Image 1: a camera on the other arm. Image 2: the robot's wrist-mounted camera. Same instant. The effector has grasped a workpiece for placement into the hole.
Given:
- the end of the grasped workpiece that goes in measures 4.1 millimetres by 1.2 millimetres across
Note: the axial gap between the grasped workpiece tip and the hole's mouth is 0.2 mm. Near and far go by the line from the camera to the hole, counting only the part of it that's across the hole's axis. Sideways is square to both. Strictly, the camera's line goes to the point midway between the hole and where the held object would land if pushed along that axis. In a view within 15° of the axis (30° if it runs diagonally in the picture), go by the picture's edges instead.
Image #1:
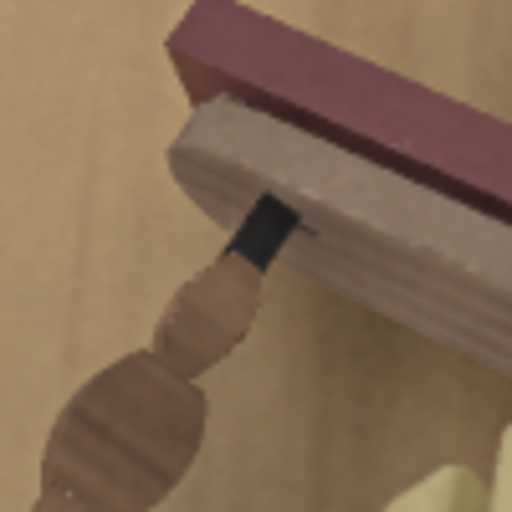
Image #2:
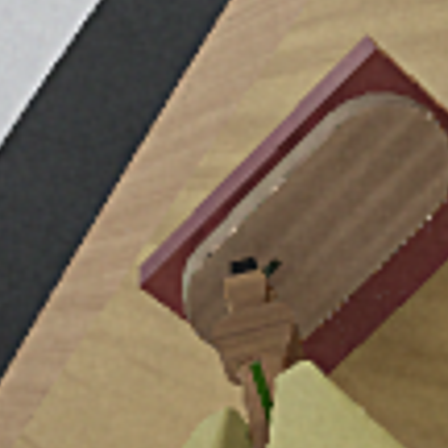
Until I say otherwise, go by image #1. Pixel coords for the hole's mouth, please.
(304, 228)
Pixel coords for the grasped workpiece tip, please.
(282, 204)
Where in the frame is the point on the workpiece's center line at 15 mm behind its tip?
(187, 346)
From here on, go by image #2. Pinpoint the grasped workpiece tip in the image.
(242, 263)
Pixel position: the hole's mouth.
(267, 270)
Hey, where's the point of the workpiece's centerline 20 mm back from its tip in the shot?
(255, 327)
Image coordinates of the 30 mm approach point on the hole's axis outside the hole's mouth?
(299, 383)
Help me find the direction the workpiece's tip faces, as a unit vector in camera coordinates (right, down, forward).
[-0.20, -0.23, 0.95]
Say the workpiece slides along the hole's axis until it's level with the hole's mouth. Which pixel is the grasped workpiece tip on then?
(242, 262)
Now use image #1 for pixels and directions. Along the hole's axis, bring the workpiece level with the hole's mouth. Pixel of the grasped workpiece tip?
(283, 202)
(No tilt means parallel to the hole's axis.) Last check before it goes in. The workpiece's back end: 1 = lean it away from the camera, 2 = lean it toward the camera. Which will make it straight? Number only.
1
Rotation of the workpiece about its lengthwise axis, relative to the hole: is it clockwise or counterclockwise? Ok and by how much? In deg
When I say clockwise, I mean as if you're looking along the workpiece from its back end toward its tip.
Unclear from this view: somewhere between 46° clockwise and 4° clockwise. A closer look or another angle would help.
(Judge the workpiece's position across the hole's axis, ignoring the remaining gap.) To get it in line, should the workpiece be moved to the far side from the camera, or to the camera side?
To the far side from the camera, 3.1 mm.
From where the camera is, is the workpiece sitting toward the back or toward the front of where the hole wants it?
front
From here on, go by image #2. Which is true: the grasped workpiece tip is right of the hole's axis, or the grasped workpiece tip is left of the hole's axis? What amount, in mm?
3.4 mm left
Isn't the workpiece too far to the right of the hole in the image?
No
